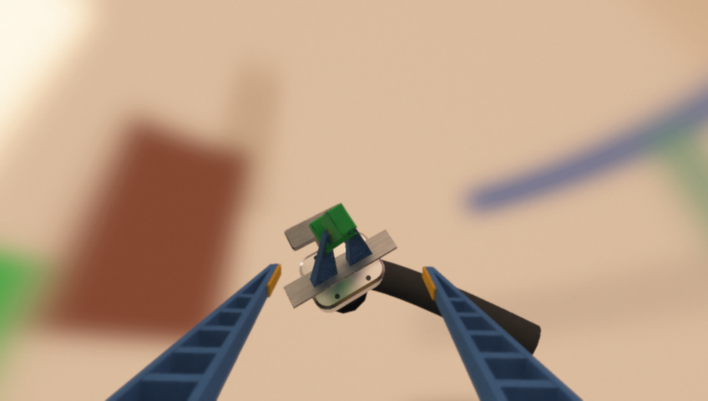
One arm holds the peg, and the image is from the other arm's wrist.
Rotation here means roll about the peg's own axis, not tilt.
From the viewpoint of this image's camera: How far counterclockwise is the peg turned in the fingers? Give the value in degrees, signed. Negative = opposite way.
5
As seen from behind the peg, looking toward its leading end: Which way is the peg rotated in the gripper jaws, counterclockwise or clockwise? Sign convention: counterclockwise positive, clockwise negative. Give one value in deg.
-5
